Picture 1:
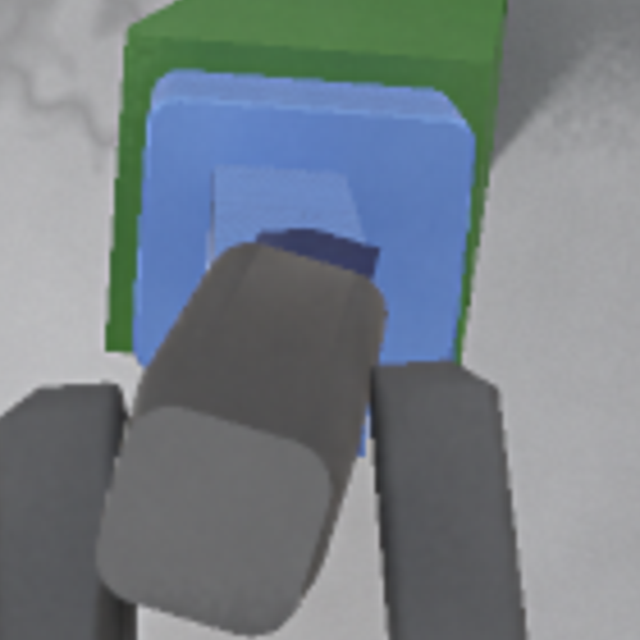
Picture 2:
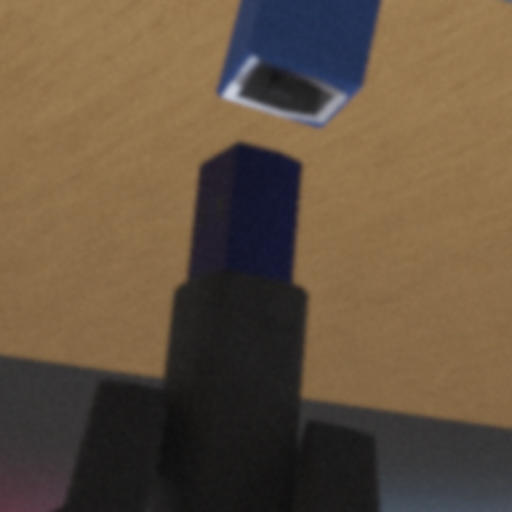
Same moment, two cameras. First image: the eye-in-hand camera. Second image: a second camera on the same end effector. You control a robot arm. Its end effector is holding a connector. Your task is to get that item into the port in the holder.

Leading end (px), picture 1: [305, 291]
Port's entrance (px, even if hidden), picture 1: [290, 371]
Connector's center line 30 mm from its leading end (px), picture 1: [241, 449]
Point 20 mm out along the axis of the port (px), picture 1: [304, 481]
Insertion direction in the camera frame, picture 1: [-0.05, -0.18, 0.98]
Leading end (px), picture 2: [253, 159]
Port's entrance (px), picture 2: [286, 93]
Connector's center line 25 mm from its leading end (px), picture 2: [227, 437]
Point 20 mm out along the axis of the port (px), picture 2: [234, 307]
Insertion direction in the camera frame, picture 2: [0.19, -0.88, 0.43]
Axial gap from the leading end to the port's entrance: 4.4 mm
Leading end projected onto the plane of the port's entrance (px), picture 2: [264, 116]
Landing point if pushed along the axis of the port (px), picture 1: [301, 273]
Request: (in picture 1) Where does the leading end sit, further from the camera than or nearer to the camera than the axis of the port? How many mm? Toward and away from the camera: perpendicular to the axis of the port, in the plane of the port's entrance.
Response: Nearer, 6.3 mm
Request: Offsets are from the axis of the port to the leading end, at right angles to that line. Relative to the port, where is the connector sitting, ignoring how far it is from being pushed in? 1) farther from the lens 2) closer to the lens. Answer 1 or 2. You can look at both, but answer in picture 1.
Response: 2
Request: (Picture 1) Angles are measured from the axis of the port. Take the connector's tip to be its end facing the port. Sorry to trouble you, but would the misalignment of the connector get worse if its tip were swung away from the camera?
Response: Yes
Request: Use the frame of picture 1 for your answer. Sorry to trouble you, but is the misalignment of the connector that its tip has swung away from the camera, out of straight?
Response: Yes
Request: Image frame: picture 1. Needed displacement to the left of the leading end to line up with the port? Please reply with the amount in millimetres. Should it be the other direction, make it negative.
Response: +1.6
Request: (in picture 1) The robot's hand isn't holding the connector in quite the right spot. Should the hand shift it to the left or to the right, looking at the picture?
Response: It should shift it to the left.
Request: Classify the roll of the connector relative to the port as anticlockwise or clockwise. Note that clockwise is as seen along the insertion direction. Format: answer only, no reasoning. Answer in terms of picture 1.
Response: Clockwise
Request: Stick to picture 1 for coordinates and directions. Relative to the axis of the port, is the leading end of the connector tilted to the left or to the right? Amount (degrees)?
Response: Right, 8 degrees
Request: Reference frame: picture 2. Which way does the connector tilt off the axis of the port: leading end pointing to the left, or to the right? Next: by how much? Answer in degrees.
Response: Left, 8 degrees
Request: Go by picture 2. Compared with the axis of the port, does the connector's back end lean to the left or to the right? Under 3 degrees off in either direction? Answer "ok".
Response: Right
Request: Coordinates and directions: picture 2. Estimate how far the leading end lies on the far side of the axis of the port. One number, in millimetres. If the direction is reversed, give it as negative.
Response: +6.3
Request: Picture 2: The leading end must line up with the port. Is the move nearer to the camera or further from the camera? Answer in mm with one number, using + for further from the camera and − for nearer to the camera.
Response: -6.3
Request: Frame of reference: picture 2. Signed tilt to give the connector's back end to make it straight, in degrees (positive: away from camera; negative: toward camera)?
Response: -2°
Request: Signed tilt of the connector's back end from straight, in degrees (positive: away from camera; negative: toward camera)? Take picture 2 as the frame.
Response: +2°
